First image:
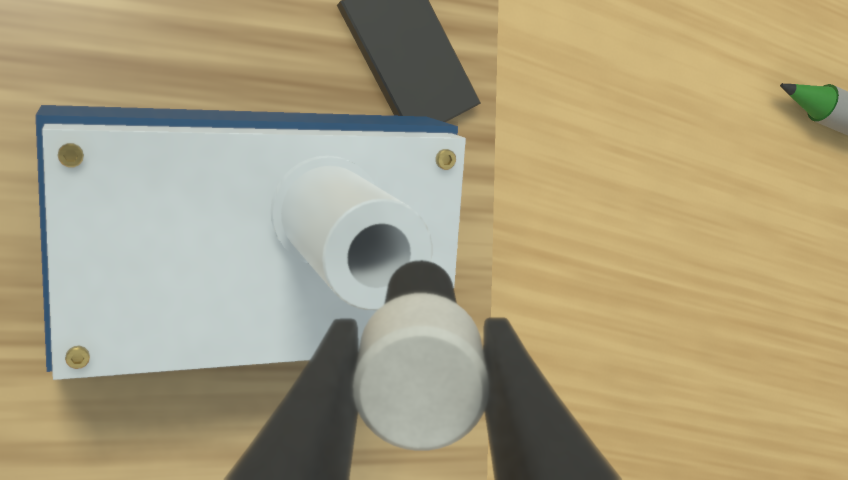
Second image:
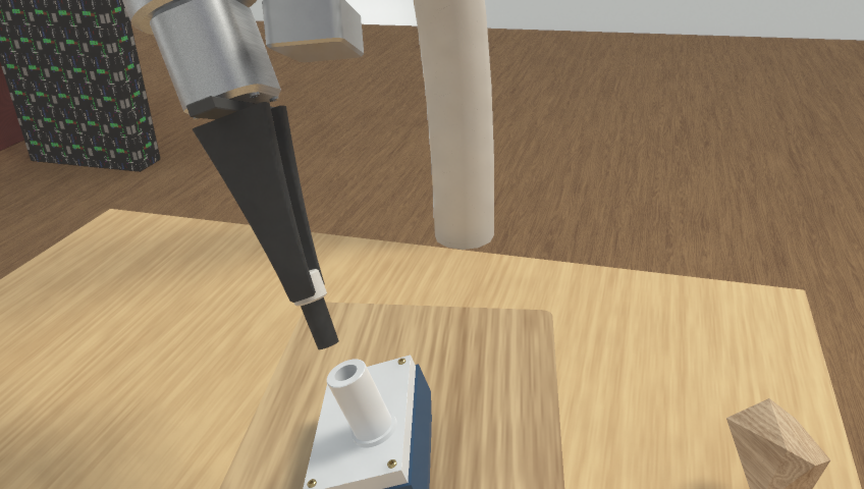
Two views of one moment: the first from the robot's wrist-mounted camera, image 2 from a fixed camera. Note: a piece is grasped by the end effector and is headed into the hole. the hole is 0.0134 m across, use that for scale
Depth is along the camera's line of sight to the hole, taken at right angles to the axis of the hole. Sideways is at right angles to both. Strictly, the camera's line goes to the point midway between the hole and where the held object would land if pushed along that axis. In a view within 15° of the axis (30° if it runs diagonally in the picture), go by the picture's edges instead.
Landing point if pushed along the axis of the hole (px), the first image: x=384, y=261
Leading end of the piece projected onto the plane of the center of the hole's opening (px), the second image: x=343, y=374
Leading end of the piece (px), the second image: x=328, y=345
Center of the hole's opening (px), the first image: x=379, y=255
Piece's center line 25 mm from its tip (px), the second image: x=312, y=302
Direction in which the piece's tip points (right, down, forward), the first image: [-0.01, -0.27, 0.96]
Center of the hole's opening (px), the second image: x=345, y=372
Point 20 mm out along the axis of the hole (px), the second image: x=331, y=344
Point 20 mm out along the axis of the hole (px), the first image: x=413, y=284
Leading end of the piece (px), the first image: x=420, y=292

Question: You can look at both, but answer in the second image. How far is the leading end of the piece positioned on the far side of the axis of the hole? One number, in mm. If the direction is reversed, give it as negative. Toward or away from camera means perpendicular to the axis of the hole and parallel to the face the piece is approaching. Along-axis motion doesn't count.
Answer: -0.5

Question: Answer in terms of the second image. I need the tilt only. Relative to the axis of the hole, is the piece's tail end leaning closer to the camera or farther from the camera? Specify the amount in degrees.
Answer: Farther, 19°

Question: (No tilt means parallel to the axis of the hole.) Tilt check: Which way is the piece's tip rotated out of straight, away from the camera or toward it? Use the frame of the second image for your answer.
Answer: The tip is rotated 19° toward the camera.
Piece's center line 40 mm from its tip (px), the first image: x=421, y=389

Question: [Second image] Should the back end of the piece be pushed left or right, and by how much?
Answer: Left, 6°

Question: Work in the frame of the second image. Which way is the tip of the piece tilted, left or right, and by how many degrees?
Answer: Left, 6 degrees

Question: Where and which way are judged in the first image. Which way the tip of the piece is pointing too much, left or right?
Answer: It points too much to the right.

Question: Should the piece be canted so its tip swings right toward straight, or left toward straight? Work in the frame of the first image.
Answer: Left
